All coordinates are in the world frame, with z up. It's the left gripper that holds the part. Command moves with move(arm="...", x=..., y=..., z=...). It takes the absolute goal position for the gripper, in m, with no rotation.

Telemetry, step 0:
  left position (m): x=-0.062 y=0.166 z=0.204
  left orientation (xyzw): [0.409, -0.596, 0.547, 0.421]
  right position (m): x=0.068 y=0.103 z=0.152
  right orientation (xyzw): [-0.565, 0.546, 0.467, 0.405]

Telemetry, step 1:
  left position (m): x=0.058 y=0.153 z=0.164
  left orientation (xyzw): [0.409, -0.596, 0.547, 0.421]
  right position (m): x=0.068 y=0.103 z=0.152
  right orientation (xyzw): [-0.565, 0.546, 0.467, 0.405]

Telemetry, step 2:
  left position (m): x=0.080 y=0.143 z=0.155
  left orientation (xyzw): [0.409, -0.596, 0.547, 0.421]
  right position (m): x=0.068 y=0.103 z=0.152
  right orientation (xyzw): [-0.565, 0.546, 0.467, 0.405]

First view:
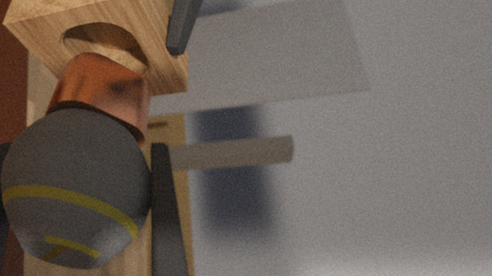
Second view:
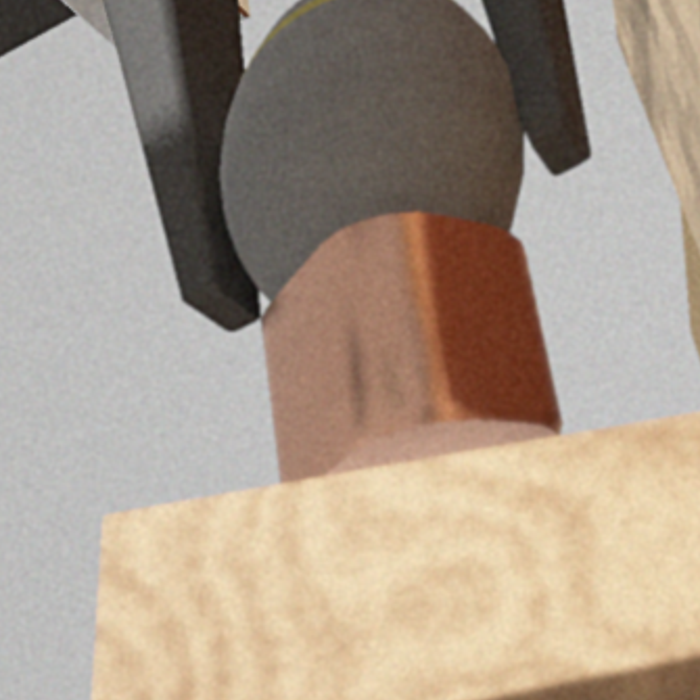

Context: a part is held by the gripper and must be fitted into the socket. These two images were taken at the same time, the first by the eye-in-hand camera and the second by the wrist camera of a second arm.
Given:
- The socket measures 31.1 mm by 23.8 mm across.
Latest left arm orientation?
[0.409, -0.596, 0.547, 0.421]
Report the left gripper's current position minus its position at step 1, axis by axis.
x=0.022 y=-0.010 z=-0.009
